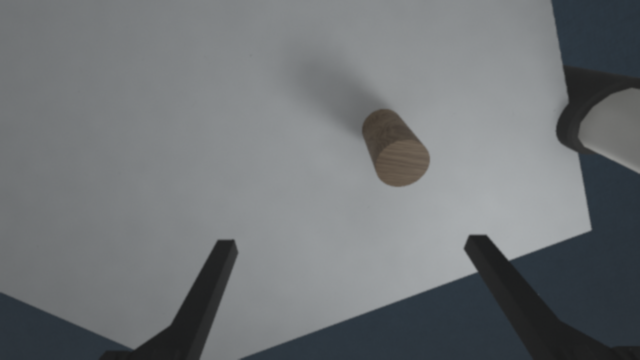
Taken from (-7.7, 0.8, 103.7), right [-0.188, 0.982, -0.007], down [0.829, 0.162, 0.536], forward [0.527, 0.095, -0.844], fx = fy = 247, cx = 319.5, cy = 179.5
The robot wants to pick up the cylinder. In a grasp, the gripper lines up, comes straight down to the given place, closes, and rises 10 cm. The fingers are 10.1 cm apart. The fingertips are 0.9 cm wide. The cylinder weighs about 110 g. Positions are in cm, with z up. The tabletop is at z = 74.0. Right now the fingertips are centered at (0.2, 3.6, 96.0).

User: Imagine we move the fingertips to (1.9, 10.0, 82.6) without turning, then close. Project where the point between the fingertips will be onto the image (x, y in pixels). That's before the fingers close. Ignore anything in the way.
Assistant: (396, 160)

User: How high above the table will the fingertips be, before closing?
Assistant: 8.6 cm

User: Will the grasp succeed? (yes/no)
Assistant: yes

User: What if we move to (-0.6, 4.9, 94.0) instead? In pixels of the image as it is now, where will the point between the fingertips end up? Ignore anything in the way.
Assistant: (375, 206)

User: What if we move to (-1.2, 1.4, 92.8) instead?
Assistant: (308, 172)

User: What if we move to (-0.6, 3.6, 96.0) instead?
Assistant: (354, 231)

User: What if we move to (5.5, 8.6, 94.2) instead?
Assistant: (402, 291)
